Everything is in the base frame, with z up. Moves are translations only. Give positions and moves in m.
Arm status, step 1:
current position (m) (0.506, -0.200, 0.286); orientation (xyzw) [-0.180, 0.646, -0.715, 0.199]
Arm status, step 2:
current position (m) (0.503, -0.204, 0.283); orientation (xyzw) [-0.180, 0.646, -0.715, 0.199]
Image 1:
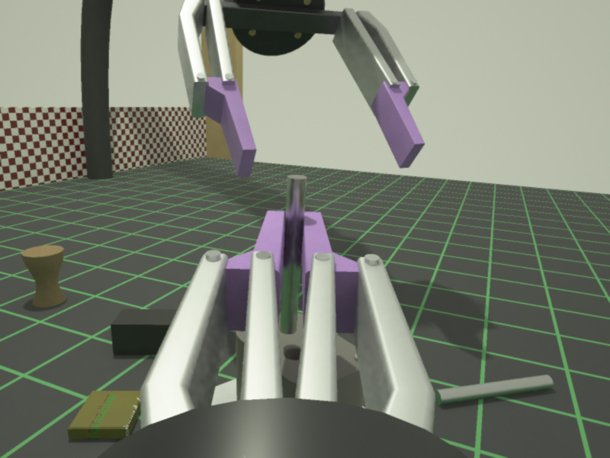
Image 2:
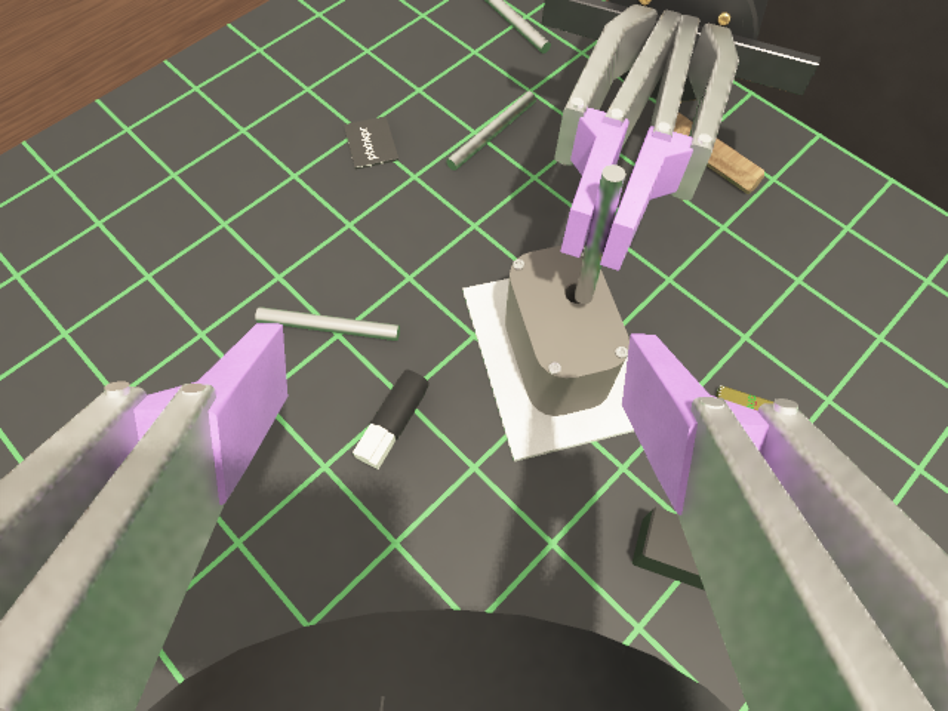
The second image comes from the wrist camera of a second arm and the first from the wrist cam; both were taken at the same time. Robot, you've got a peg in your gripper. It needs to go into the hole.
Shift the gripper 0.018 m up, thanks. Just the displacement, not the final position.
(0.000, 0.000, 0.018)
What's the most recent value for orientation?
[-0.180, 0.646, -0.715, 0.199]
